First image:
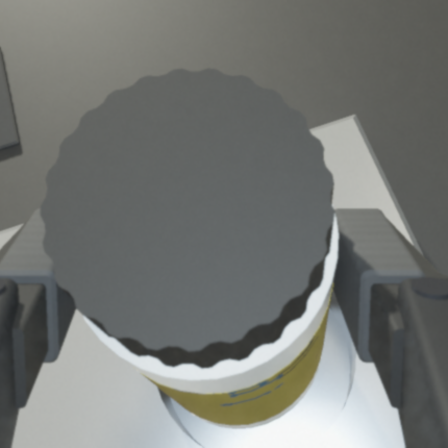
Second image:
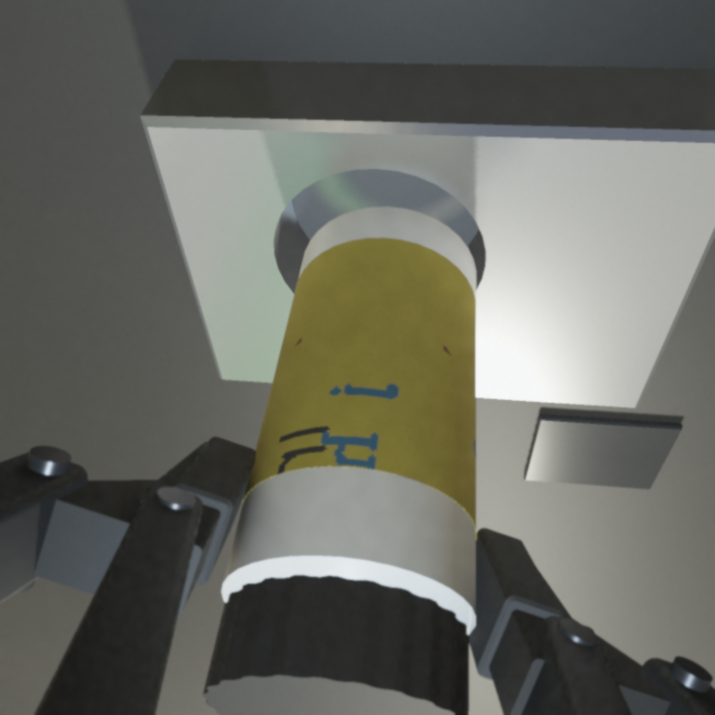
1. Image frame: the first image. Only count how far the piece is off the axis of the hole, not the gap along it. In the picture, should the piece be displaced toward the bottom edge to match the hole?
Yes
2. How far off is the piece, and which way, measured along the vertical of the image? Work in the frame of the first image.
1.9 mm toward the top
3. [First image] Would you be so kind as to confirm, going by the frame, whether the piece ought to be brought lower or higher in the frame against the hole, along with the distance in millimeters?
Lower, 1.9 mm
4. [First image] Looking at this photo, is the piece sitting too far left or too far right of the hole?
It's sitting too far left.
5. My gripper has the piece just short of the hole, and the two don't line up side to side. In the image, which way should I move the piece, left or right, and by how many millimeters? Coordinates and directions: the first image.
Right, 3.0 mm
